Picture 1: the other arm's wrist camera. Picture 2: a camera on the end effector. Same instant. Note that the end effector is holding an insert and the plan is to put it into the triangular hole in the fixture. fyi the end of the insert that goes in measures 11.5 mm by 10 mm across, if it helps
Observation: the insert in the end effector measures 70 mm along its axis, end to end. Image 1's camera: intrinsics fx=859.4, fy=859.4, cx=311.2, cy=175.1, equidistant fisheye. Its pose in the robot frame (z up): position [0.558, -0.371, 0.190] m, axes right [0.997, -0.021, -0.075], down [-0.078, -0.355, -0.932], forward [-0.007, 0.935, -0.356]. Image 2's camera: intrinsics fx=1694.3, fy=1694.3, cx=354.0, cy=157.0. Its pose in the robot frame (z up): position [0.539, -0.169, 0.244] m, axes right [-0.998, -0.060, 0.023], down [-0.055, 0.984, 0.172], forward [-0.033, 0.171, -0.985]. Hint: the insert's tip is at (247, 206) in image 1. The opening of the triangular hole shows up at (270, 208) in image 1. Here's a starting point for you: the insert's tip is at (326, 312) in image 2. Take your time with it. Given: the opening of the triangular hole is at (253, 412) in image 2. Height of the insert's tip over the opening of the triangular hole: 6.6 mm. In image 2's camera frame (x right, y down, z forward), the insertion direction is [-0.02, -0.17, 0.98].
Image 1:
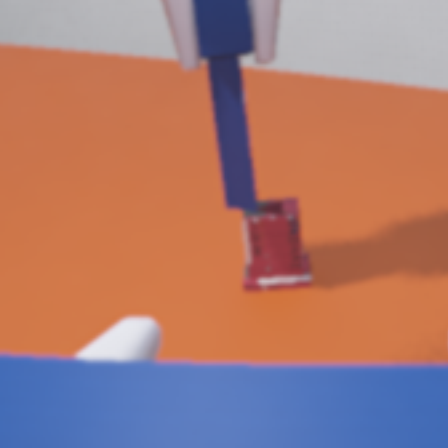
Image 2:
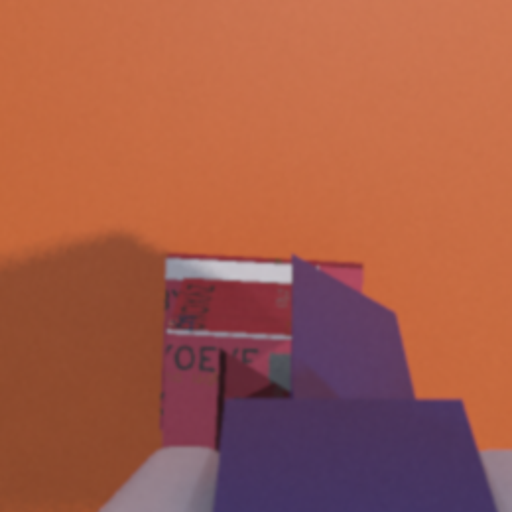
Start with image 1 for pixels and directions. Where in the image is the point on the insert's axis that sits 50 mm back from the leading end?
(227, 47)
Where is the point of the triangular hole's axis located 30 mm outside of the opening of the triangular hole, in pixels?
(262, 120)
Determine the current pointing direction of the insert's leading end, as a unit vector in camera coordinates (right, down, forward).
[0.09, 0.93, 0.35]
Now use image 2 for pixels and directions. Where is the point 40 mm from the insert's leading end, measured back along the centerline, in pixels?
(338, 460)
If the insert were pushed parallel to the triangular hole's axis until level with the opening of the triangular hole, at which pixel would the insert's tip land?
(325, 294)
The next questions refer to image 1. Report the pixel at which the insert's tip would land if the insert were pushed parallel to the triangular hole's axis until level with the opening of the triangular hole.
(249, 225)
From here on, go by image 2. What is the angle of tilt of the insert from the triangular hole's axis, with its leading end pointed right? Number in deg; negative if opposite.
-1
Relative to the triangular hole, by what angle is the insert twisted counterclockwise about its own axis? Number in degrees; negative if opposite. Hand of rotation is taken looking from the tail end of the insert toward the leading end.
3
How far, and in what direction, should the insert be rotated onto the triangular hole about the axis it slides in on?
3 degrees clockwise
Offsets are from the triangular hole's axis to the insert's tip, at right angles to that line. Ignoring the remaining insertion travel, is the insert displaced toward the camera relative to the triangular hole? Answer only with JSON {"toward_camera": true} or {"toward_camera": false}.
{"toward_camera": true}
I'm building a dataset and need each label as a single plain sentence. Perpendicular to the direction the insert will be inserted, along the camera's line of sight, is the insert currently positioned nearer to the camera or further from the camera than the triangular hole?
It is positioned nearer to the camera.
